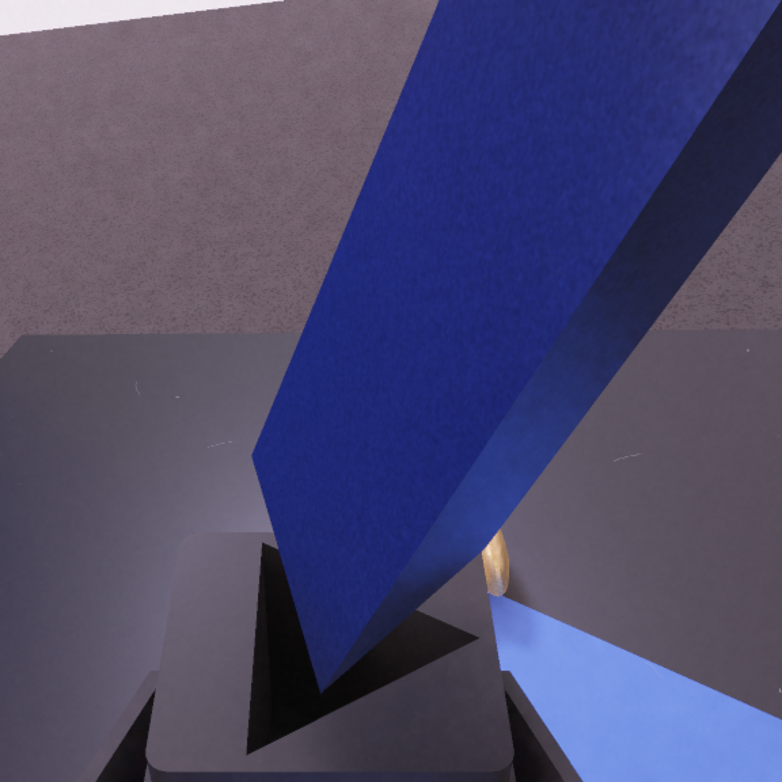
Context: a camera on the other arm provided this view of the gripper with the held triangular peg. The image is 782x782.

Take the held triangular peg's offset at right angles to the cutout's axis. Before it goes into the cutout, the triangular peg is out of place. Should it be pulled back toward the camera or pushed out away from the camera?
Pulled back
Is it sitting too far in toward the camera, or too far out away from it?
Too far out away from it
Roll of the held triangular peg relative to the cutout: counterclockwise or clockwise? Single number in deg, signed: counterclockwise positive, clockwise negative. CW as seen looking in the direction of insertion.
18.3
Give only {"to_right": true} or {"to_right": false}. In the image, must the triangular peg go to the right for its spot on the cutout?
{"to_right": false}
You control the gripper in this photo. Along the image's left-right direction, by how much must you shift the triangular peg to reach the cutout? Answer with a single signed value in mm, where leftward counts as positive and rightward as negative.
+2.4 mm
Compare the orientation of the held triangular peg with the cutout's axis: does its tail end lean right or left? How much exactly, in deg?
Right, 18.2°
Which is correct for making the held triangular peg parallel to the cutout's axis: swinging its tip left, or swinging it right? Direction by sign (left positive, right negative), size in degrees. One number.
-18.2
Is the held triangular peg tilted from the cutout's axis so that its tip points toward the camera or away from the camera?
Away
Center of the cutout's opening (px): (329, 637)
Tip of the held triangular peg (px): (354, 558)
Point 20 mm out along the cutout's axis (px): (329, 498)
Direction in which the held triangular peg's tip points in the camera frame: [-0.31, 0.67, 0.68]
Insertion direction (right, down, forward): [0.00, 0.79, 0.61]
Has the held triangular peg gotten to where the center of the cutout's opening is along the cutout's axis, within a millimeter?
No
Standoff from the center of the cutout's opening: 10.2 mm
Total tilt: 19.6°
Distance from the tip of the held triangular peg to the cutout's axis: 2.9 mm
